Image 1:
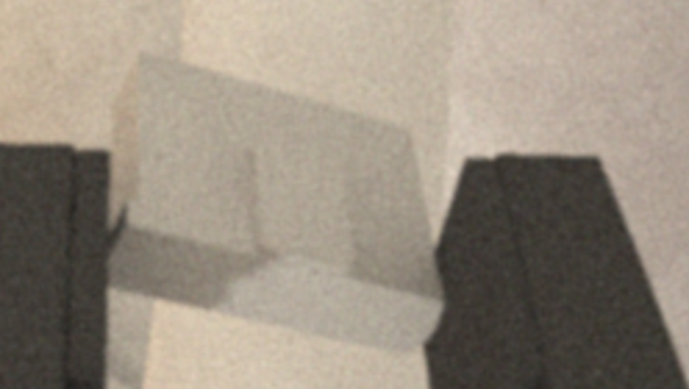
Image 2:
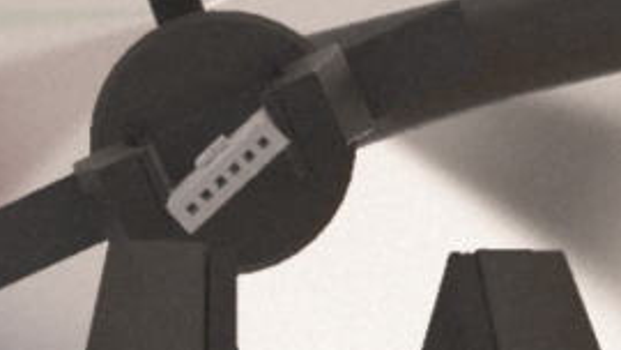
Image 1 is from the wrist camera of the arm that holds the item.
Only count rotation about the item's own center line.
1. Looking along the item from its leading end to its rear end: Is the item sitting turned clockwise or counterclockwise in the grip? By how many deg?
counterclockwise, 18.6 degrees
